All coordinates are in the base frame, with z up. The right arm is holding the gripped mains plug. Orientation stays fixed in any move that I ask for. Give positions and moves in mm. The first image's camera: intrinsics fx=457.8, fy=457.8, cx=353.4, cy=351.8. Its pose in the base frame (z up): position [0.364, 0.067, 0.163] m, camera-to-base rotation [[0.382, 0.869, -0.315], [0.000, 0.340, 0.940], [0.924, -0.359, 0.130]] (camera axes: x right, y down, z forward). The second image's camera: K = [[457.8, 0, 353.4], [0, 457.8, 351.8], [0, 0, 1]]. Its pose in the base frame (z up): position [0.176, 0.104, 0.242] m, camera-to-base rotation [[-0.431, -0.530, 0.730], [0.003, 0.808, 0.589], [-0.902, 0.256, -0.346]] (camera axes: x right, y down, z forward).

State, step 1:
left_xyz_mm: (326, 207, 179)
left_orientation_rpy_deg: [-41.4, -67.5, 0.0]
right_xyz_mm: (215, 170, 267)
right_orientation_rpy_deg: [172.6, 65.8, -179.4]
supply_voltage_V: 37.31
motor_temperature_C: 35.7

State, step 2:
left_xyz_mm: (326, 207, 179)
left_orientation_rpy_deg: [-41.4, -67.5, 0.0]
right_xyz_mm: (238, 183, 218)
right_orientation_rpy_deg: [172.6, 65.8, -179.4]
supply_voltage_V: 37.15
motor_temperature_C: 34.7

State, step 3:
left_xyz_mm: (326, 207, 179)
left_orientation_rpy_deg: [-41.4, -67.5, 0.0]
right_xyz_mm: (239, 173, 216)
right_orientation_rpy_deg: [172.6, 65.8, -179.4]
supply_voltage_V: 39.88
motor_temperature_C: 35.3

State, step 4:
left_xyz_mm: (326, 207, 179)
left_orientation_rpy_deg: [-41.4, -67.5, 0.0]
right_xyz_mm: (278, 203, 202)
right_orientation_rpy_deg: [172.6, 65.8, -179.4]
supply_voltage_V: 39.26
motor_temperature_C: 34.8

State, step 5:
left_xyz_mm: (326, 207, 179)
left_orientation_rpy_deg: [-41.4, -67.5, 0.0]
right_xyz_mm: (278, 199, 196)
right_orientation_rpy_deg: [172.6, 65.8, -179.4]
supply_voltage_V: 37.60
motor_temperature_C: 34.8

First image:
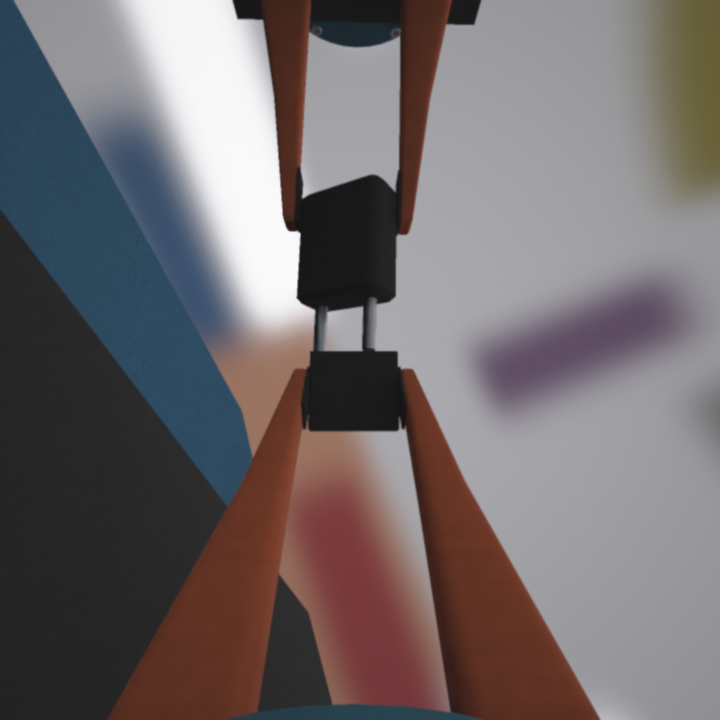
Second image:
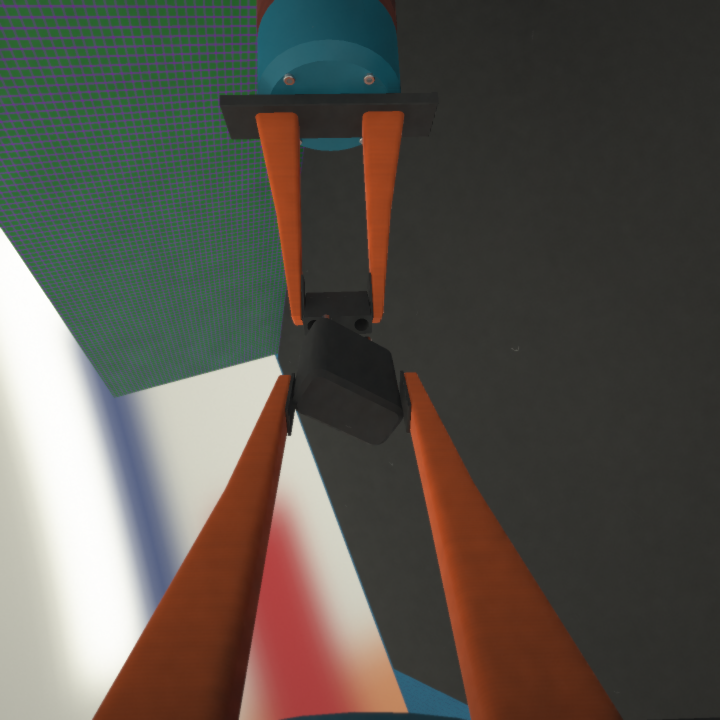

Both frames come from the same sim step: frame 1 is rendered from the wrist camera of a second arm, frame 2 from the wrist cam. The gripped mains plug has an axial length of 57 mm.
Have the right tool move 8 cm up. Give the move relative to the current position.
(0, 0, 80)
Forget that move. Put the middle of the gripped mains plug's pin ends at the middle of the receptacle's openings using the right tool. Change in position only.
(2, -2, 3)
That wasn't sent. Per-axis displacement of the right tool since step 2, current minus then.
(40, 16, -22)
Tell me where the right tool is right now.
(278, 199, 196)
